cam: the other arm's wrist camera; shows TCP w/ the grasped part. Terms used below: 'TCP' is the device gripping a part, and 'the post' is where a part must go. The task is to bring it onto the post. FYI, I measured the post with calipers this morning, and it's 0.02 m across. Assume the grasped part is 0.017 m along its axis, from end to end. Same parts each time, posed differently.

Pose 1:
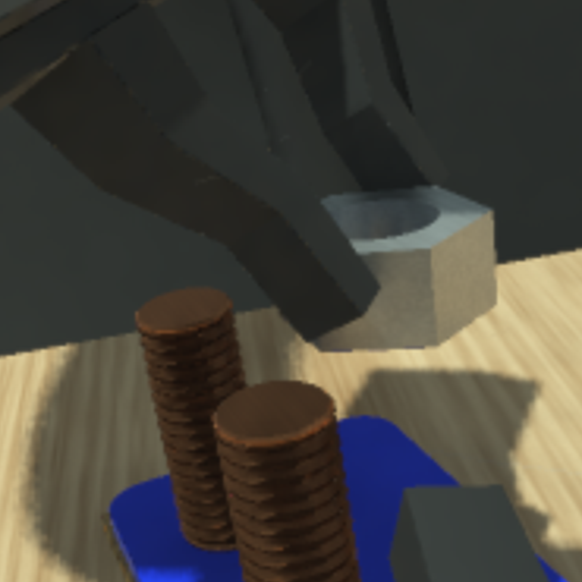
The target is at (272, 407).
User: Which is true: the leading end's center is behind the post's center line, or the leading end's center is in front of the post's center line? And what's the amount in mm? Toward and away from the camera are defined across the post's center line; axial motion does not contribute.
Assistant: Behind, 24.0 mm

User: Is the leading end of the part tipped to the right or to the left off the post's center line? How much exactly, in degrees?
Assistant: Left, 2 degrees

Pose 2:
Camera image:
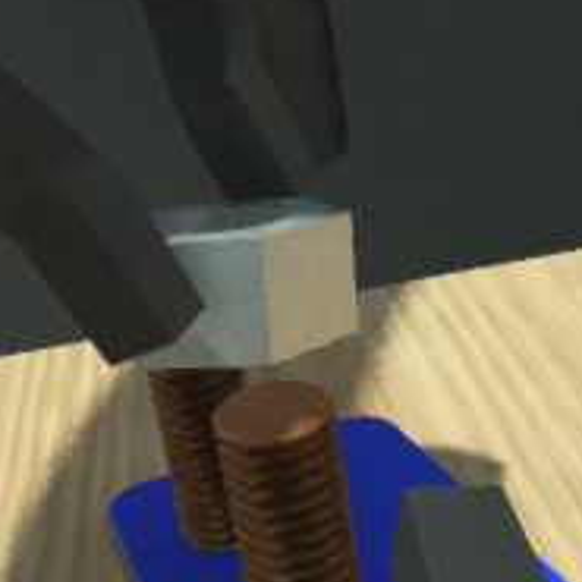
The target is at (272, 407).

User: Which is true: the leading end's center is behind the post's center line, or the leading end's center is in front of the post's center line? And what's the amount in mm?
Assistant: In front, 10.2 mm

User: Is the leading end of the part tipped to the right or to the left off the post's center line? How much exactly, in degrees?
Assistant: Left, 5 degrees

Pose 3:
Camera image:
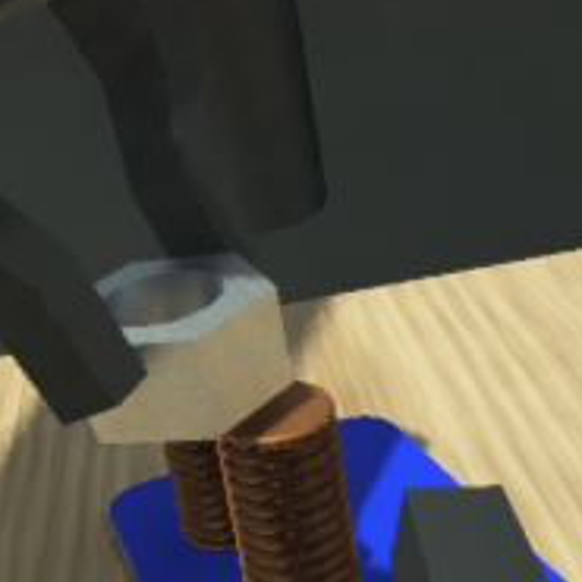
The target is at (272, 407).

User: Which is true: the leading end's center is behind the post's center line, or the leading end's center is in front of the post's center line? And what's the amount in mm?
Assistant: Behind, 5.8 mm

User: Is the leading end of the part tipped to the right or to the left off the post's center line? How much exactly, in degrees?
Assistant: Right, 1 degree

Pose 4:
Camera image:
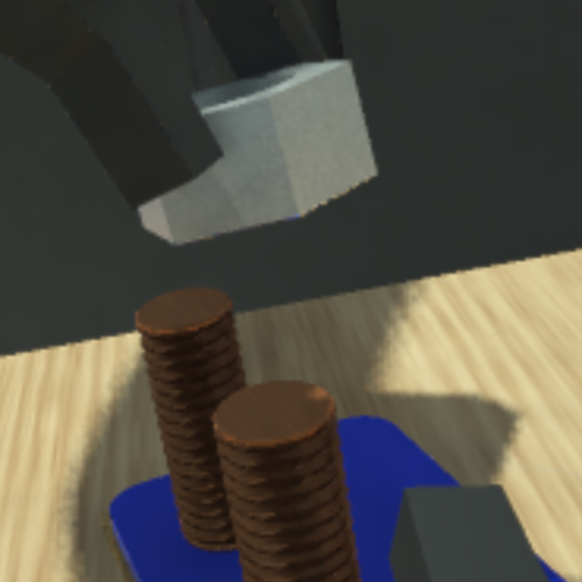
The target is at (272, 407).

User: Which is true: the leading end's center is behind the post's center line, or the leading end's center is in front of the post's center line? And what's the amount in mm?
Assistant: Behind, 6.5 mm

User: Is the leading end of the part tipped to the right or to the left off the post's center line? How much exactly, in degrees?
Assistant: Right, 5 degrees

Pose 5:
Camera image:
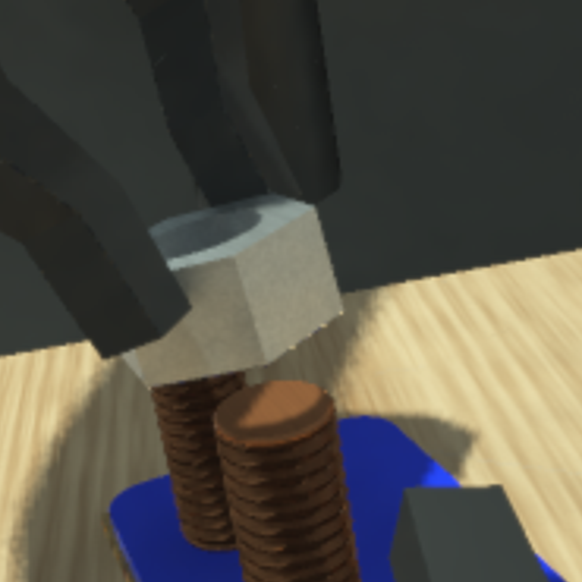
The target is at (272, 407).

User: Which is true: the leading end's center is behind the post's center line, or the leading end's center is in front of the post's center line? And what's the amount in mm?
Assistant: Behind, 2.5 mm

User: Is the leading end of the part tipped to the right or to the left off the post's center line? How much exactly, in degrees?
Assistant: Right, 6 degrees
